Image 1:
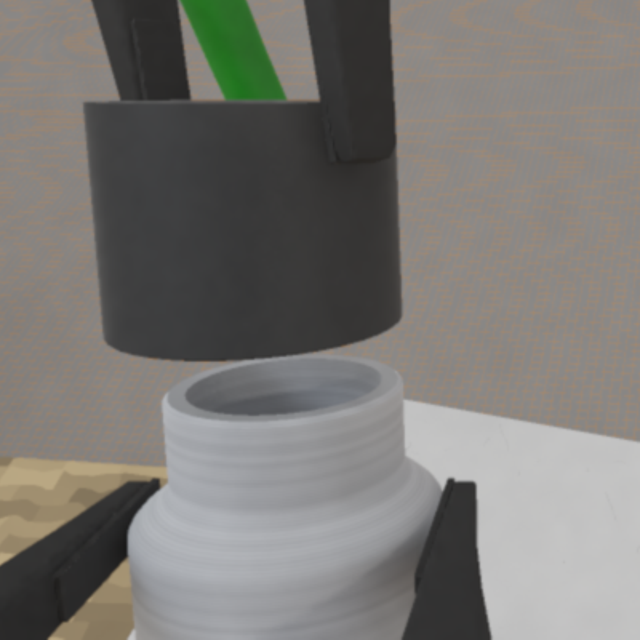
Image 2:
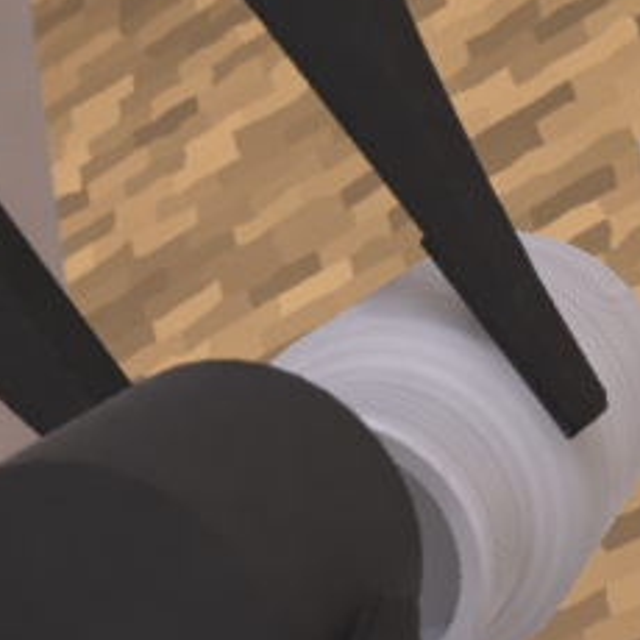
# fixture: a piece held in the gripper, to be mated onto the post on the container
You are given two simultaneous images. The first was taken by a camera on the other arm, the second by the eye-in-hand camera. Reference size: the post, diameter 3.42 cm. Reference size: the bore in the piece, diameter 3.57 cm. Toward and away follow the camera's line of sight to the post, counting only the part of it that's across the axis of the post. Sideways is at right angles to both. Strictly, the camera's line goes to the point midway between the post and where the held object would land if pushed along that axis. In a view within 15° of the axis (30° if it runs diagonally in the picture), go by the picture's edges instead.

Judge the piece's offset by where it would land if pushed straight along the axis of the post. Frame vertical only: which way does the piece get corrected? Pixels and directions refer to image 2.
Toward the bottom

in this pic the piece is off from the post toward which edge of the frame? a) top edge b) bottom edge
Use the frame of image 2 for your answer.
a
